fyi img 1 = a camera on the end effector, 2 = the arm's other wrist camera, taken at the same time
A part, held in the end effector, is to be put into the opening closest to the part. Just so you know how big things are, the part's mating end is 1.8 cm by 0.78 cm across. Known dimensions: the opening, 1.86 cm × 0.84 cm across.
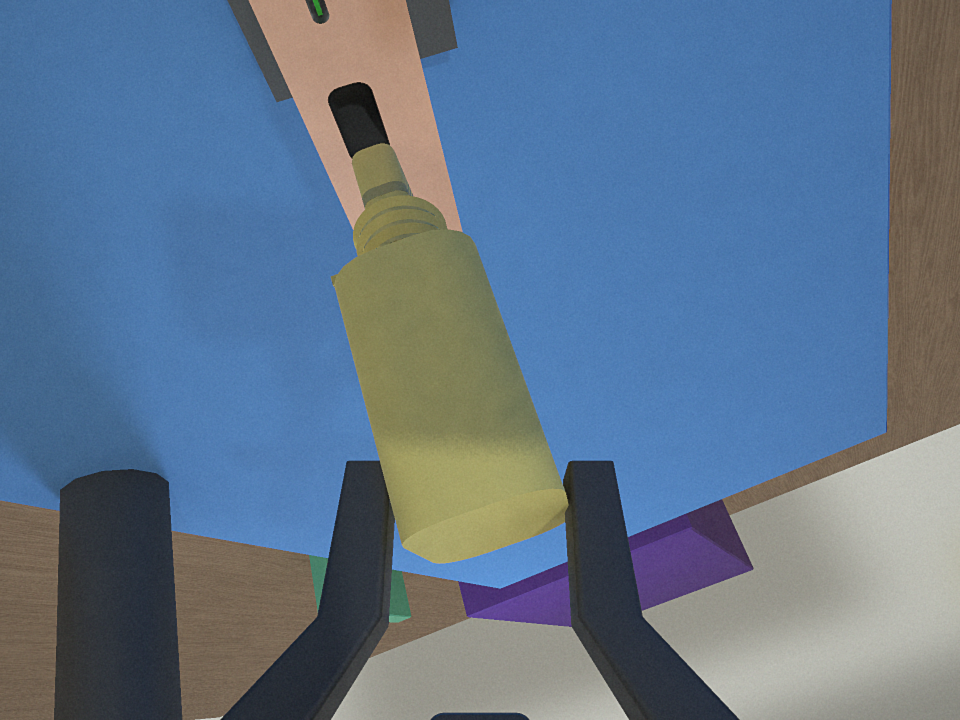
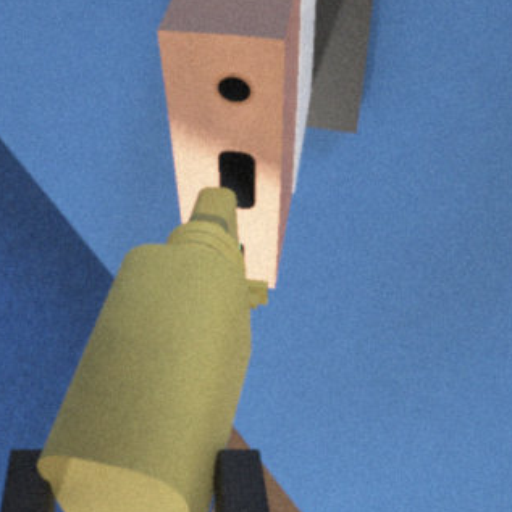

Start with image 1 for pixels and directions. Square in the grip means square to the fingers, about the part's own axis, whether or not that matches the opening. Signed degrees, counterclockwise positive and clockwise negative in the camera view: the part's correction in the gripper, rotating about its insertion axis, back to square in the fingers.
-9°
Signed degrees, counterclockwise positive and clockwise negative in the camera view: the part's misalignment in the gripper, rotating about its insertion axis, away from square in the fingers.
9°
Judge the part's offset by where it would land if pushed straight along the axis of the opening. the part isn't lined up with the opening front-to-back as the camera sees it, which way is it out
back, away from the camera
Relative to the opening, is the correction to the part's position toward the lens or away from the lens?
Toward the lens
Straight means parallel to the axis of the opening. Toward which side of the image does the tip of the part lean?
Left
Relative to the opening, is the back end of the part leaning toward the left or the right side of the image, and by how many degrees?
Toward the right side, 2 degrees
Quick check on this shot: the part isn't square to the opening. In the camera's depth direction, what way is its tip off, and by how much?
Toward the camera, 6°
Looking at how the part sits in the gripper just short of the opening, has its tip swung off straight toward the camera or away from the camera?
Its tip has swung 6° toward the camera.
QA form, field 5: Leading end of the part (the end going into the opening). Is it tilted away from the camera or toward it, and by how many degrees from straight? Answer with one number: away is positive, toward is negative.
-6°
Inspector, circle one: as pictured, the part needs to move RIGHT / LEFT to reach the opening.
Left
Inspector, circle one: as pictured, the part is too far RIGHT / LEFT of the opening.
Right
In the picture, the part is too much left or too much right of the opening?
Too much right
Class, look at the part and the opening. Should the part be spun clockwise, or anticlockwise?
clockwise
